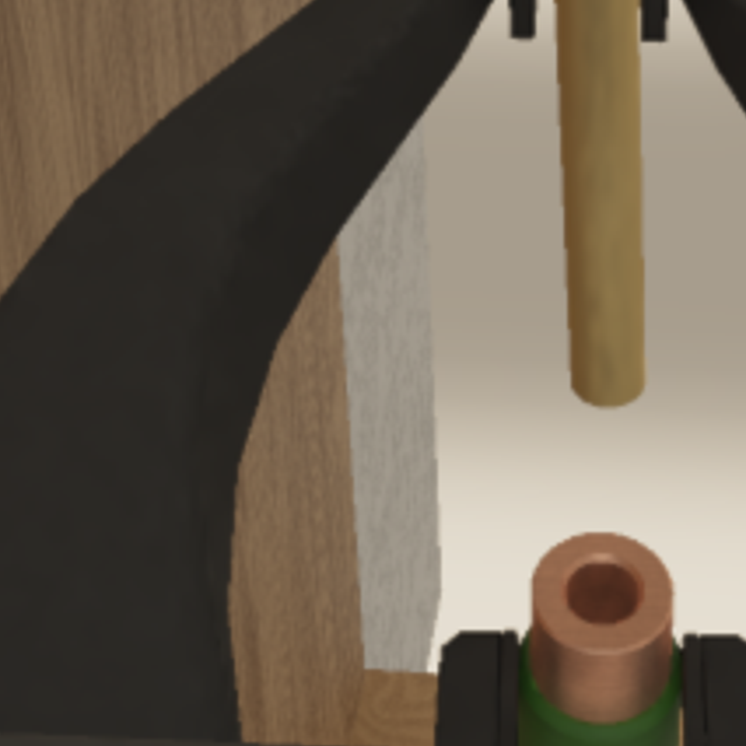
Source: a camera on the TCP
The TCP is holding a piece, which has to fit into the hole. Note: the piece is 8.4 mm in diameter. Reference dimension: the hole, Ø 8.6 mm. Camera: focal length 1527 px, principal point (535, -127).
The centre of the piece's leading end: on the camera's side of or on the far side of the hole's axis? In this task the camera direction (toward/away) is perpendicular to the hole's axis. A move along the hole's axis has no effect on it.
far side
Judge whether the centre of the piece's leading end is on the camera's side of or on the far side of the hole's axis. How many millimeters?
far side, 4.5 mm
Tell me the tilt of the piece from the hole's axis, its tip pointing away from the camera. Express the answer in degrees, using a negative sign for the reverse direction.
-1
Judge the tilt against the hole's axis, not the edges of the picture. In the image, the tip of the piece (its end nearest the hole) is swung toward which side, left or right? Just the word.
right
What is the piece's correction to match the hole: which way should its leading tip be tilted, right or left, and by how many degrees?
Left, 3 degrees
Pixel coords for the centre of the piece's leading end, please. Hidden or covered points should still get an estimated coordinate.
(608, 380)
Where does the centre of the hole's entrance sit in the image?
(602, 588)
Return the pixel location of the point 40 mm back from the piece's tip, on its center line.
(598, 70)
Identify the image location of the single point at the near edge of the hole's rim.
(601, 620)
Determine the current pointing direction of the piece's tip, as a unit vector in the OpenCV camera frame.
[0.04, 0.91, 0.40]
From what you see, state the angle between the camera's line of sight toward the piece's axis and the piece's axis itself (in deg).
48 degrees
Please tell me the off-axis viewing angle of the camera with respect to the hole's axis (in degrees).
40 degrees
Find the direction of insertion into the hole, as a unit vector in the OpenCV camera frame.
[0.00, 0.90, 0.43]
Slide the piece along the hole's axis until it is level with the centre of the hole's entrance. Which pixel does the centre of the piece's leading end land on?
(602, 556)
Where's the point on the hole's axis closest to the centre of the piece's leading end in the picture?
(607, 411)
